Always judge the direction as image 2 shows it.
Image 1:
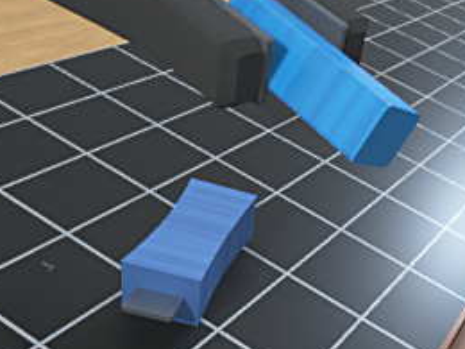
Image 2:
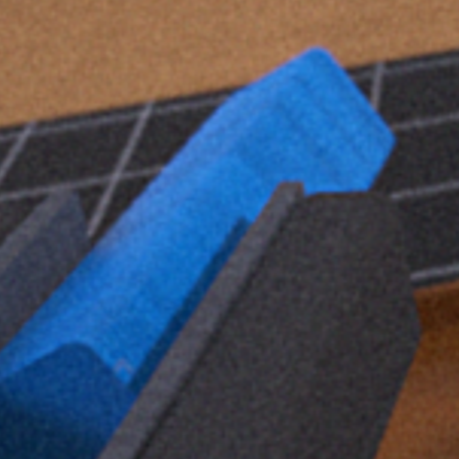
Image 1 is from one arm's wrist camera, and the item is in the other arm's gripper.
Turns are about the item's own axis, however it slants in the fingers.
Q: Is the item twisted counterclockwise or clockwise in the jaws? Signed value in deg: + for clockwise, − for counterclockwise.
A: -28.2
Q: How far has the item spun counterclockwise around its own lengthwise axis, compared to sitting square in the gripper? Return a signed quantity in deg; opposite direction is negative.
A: 28.2
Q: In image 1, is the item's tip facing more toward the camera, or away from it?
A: toward
